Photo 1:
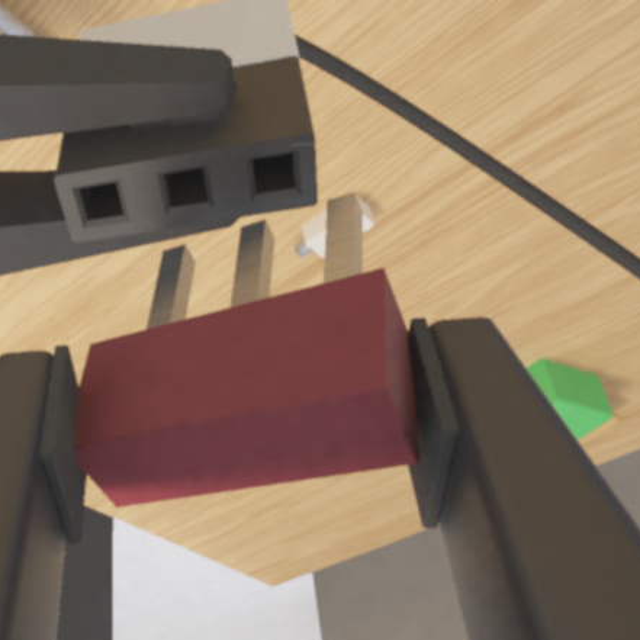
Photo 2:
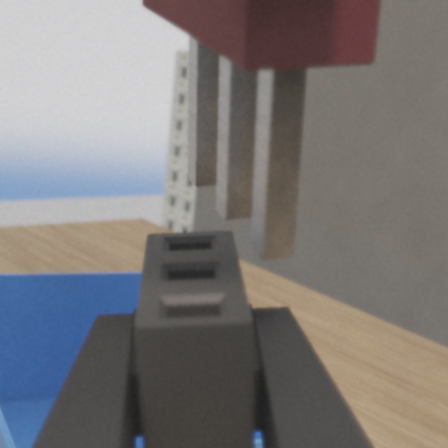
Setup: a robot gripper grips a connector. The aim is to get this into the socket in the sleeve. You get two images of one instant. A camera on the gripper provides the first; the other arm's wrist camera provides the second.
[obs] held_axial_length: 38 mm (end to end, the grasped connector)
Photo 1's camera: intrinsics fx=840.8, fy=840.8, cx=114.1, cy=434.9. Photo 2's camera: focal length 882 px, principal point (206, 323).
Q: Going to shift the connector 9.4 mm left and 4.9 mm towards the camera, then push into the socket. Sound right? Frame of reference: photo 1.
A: Not yet. Swing the connector's rear end 8° right and 3° towards the camera, pivoting on its leading end. Twist it 16° clockwise, as seen from its rear end. Then make that move, and push it straight in.
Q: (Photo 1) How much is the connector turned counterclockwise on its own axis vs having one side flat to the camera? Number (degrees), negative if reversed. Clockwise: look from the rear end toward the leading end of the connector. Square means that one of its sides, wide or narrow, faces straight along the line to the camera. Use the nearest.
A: 27
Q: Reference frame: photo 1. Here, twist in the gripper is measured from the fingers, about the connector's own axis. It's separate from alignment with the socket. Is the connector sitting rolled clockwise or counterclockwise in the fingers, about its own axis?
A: Counterclockwise
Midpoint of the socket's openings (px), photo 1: (186, 191)
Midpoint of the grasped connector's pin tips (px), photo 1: (258, 232)
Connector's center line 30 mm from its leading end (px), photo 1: (238, 400)
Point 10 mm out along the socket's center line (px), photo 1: (186, 234)
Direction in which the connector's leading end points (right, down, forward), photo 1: [0.18, -0.79, 0.59]
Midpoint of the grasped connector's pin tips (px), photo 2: (235, 213)
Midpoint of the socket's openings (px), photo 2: (191, 270)
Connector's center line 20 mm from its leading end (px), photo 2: (241, 41)
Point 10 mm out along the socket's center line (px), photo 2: (187, 182)
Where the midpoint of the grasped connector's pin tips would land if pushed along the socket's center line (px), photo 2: (235, 247)
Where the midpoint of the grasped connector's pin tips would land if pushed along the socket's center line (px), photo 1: (256, 215)
